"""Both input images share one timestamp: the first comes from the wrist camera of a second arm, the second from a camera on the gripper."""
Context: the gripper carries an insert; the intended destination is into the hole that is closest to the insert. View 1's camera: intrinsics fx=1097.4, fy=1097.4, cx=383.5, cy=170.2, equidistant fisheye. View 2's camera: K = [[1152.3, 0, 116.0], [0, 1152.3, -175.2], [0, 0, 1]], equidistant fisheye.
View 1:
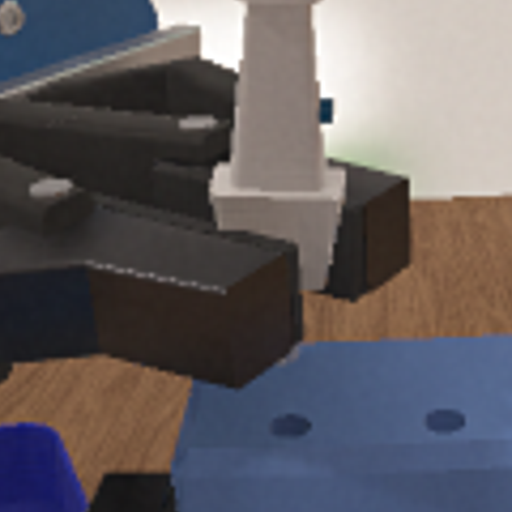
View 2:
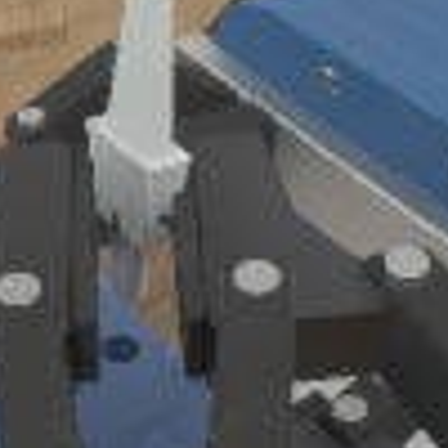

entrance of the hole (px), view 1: (289, 426)
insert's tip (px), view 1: (279, 351)
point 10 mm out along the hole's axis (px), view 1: (283, 350)
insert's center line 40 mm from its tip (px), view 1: (278, 6)
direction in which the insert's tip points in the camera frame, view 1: [-0.05, 0.86, 0.51]
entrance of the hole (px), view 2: (120, 349)
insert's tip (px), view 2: (125, 291)
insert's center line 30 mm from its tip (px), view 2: (143, 72)
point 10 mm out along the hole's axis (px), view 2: (116, 296)
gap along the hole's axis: 10.5 mm
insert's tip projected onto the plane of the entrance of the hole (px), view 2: (128, 346)
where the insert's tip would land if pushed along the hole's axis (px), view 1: (286, 431)
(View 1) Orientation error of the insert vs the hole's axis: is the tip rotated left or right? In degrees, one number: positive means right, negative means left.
-3.3
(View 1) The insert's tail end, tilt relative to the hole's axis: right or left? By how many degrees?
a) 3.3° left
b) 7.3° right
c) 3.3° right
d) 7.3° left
c
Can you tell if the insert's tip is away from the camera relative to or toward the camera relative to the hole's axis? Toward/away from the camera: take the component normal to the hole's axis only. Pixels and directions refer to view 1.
toward
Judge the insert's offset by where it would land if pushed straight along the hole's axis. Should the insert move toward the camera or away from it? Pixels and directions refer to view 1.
away
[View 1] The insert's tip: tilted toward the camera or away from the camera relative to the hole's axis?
away
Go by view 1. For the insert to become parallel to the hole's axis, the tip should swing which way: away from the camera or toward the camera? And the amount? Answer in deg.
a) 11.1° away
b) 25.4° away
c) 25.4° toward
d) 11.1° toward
d
